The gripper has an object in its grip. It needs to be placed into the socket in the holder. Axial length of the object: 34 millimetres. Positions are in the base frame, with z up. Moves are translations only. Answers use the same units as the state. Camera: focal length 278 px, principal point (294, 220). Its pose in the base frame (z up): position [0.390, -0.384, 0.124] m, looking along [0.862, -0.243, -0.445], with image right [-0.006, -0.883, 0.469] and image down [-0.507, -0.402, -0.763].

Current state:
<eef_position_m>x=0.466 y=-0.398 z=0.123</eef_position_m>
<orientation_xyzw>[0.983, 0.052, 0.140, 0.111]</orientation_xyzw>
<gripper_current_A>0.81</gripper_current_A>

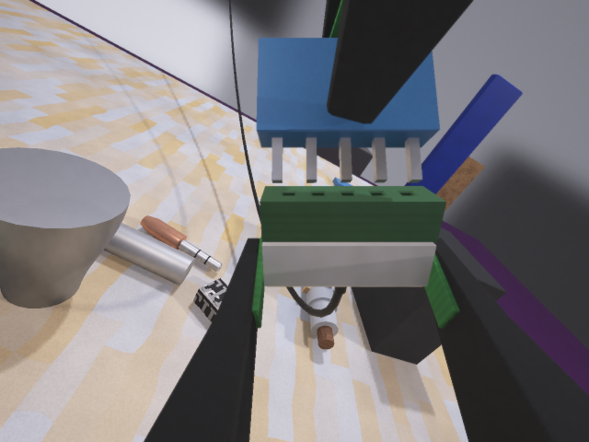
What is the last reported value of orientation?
[0.983, 0.052, 0.140, 0.111]
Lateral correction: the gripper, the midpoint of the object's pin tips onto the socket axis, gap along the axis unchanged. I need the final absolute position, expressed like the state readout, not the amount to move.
x=0.475 y=-0.401 z=0.123
